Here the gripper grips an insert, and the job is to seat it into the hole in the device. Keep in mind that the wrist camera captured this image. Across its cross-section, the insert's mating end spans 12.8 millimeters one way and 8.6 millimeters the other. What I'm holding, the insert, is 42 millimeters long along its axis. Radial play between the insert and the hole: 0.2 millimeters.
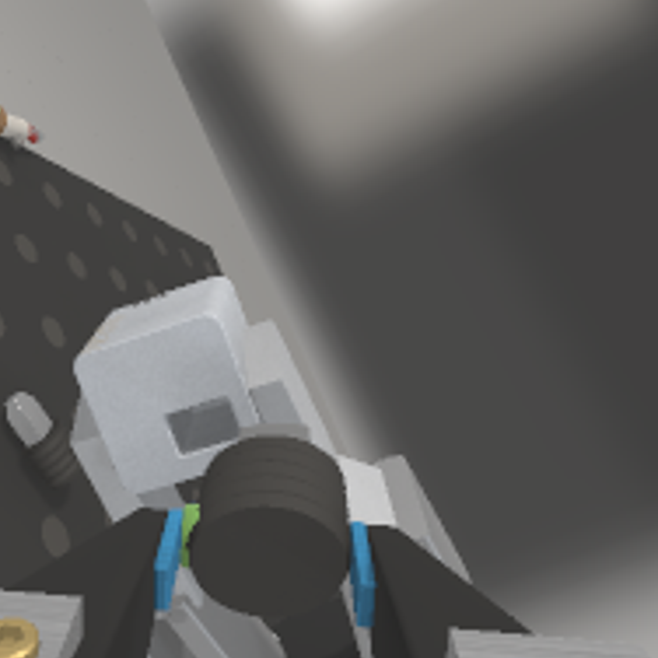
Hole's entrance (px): [203, 427]
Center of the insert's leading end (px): [276, 434]
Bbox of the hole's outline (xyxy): [164, 397, 242, 456]
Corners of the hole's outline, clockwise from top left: [164, 417], [227, 397], [242, 438], [180, 456]
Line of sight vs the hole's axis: 26°
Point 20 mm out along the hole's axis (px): [191, 478]
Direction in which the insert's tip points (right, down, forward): [0.12, -0.21, 0.97]
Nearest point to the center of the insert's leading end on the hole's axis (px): [202, 430]
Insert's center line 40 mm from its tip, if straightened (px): [274, 557]
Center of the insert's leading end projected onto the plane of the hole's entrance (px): [277, 431]
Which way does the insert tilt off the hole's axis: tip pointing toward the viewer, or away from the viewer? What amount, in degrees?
0°
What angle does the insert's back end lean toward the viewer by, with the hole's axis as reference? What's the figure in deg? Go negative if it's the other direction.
0
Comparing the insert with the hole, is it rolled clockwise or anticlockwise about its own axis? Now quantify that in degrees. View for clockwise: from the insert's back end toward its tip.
Clockwise, 15°
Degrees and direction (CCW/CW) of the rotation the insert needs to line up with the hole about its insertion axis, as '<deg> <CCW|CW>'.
15 CCW
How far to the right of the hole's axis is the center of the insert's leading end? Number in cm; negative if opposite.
1.44
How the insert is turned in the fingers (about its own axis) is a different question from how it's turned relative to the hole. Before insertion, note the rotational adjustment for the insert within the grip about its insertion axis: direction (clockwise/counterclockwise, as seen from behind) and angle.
Clockwise, 6°
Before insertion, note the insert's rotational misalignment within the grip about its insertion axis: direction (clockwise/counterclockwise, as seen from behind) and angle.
Counterclockwise, 6°
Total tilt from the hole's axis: 1°
